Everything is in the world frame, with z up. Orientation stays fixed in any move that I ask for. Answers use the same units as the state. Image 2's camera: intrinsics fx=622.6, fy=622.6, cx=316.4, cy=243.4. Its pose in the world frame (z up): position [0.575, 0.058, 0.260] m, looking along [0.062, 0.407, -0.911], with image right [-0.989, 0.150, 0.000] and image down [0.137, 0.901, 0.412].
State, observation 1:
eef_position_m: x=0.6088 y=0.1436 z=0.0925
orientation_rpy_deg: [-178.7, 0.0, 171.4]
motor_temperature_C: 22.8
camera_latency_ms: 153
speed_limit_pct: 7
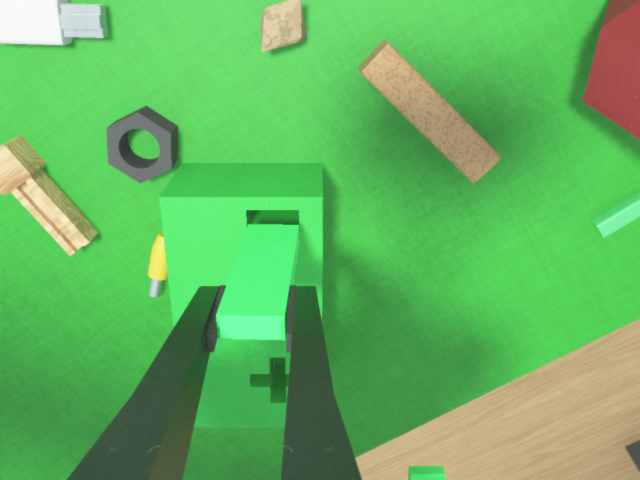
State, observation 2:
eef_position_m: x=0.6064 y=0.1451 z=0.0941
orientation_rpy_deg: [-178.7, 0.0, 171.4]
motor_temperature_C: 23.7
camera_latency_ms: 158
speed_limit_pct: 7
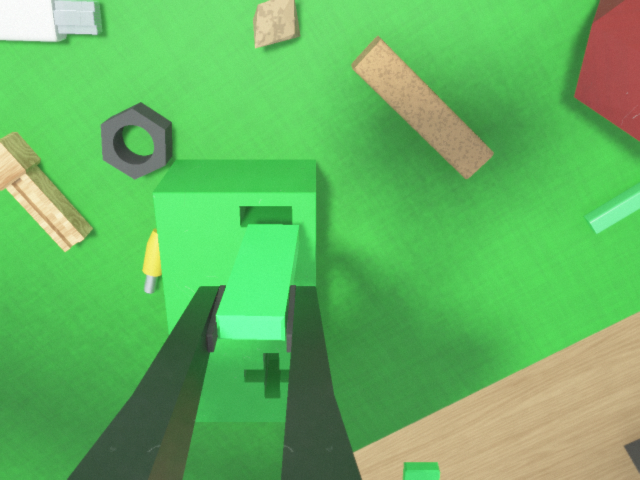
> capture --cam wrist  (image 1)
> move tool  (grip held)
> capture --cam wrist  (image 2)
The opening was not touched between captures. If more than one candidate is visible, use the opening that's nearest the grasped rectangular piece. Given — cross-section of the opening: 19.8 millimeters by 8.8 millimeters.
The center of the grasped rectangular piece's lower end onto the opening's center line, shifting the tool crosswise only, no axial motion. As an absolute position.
x=0.6092 y=0.1410 z=0.0941

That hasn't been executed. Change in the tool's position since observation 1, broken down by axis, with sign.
x=-0.0024 y=0.0015 z=0.0016

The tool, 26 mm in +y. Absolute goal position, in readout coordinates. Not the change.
x=0.6064 y=0.1711 z=0.0941
